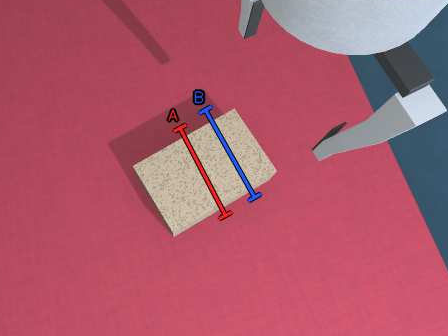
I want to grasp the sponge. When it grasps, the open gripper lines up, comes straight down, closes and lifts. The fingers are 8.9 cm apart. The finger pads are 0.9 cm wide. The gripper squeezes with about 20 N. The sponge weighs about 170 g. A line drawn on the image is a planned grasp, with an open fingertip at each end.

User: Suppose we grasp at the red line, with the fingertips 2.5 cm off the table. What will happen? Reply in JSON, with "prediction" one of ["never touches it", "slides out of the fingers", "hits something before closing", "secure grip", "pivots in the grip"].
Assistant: {"prediction": "secure grip"}
